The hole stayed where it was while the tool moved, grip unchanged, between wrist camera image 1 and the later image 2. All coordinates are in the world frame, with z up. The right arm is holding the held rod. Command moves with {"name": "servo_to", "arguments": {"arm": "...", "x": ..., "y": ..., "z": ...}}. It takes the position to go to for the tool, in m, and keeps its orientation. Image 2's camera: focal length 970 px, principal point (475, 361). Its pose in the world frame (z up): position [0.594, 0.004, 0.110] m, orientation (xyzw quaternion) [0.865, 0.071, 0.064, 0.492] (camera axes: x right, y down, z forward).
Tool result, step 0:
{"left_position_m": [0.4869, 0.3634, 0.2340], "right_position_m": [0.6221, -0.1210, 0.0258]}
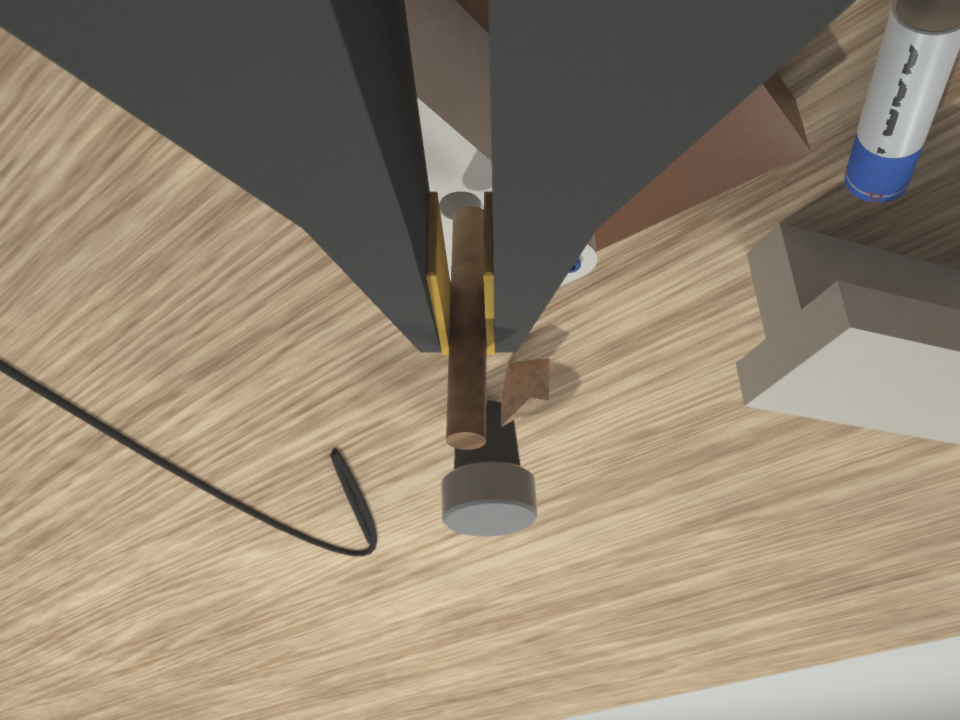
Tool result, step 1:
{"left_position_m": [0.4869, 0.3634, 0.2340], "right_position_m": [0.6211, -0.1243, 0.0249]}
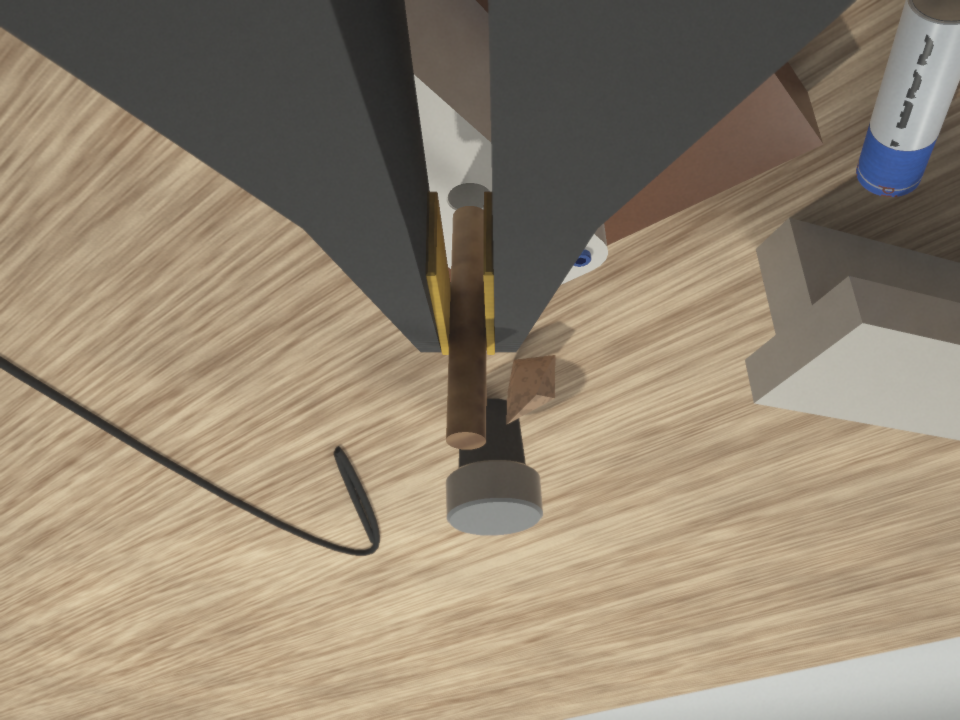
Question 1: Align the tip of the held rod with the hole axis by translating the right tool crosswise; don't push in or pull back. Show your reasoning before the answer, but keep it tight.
Now at [0.6211, -0.1243, 0.0249]
Move by [-0.0001, 0.0003, 0.0000]
x: 0.6211 - 0.0001 = 0.6210
y: -0.1243 + 0.0003 = -0.1240
z: 0.0249 + 0.0000 = 0.0249
=> {"name": "servo_to", "arguments": {"arm": "right", "x": 0.6210, "y": -0.1240, "z": 0.0249}}

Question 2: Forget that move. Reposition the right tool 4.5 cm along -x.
{"name": "servo_to", "arguments": {"arm": "right", "x": 0.5761, "y": -0.1243, "z": 0.0249}}
